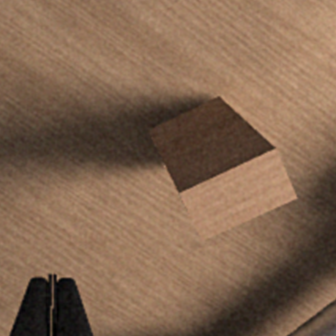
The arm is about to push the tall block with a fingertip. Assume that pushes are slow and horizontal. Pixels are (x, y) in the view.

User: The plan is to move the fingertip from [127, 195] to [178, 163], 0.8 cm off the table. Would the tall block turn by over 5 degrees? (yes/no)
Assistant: yes
